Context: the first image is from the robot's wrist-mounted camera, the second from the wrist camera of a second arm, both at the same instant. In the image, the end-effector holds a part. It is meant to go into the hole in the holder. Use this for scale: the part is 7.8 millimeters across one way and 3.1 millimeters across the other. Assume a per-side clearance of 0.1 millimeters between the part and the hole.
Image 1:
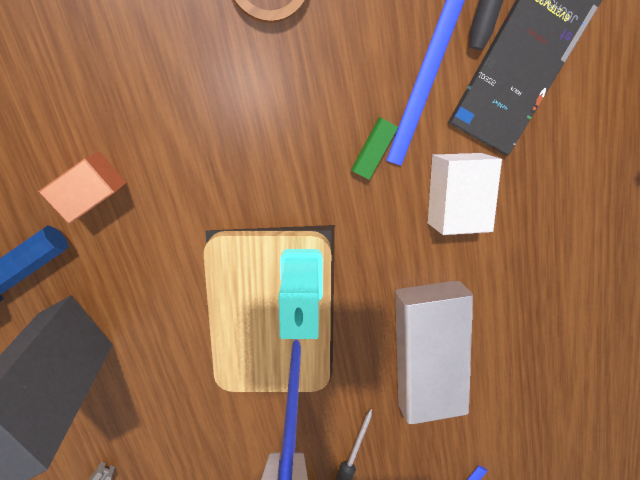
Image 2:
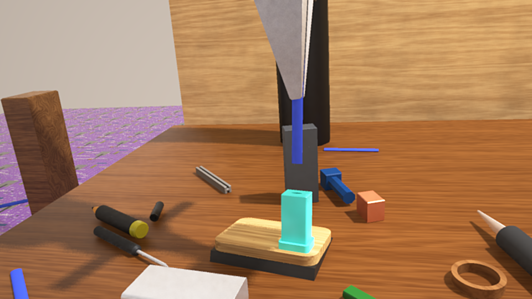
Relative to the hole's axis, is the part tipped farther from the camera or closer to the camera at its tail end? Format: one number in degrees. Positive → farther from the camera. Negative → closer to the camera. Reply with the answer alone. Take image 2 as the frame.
0

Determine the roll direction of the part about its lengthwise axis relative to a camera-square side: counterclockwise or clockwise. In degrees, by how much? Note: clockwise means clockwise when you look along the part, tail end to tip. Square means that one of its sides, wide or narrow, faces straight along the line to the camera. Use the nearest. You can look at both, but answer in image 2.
Can't tell exactly from this view: somewhere between 55° clockwise and 12° clockwise. A closer look or another angle would help.
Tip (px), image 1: [296, 349]
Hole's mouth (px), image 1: [298, 316]
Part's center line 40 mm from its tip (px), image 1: [289, 442]
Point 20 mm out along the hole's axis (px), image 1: [296, 346]
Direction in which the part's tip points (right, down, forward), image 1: [0.00, -0.33, 0.95]
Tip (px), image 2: [297, 163]
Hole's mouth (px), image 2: [296, 193]
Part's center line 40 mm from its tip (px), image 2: [297, 107]
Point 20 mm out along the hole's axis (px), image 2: [296, 166]
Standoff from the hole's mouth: 22 mm
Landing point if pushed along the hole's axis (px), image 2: [296, 193]
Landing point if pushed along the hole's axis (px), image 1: [298, 316]

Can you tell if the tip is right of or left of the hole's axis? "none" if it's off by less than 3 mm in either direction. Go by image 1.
none
